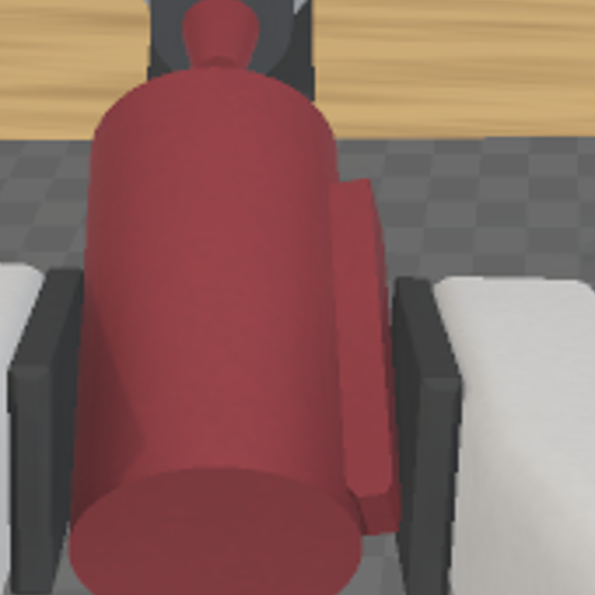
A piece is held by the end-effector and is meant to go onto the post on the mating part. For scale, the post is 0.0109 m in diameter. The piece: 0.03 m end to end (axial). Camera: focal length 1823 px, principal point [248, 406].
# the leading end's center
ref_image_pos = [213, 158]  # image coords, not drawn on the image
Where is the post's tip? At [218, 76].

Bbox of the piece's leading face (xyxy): [90, 64, 336, 242]
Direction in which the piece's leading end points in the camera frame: [-0.01, -0.79, 0.62]
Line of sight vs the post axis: 37 degrees
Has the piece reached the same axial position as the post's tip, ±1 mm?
No
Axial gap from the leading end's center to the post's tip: 9 mm
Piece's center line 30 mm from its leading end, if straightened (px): [197, 525]
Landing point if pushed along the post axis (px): [217, 72]
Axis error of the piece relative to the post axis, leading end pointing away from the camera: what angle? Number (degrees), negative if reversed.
-4
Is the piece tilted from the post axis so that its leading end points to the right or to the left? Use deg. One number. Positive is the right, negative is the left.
-2
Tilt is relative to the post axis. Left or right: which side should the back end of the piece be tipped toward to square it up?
Left
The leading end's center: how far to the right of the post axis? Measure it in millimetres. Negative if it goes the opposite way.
0
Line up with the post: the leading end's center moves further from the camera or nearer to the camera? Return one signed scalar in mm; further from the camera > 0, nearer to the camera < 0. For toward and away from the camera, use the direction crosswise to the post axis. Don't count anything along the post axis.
0
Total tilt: 5 degrees
